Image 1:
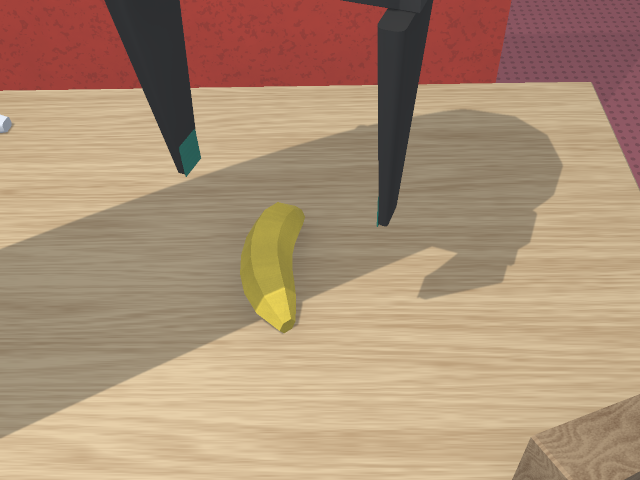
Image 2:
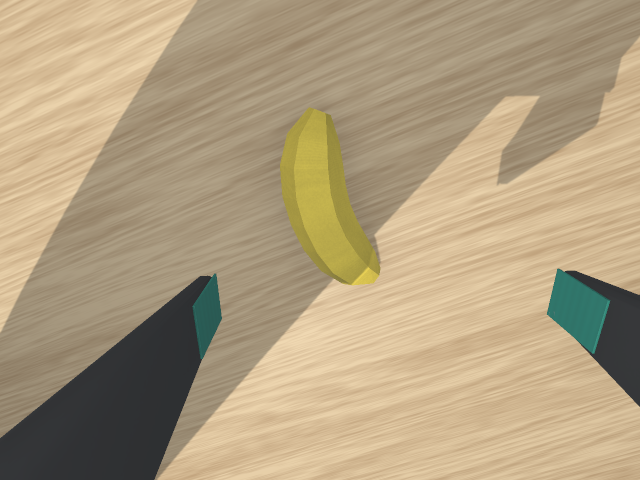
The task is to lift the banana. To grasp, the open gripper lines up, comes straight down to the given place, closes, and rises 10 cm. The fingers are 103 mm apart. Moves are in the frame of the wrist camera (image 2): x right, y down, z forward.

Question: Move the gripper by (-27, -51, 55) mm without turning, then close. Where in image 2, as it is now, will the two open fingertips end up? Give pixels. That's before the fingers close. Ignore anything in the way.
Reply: (196, 169) and (416, 166)

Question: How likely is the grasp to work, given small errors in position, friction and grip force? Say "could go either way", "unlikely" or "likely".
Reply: likely

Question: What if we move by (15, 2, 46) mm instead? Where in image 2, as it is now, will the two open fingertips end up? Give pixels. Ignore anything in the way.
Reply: (282, 284) and (515, 281)

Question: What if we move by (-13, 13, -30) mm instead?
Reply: (121, 376) and (583, 370)

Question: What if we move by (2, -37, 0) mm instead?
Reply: (225, 177) and (557, 173)

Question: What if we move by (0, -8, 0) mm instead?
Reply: (218, 271) and (550, 267)

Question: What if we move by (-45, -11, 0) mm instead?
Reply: (74, 261) and (406, 257)

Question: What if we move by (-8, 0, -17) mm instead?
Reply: (170, 307) and (566, 301)

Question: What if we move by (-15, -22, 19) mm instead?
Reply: (194, 228) and (476, 224)

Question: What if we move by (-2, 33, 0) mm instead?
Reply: (212, 403) and (544, 398)
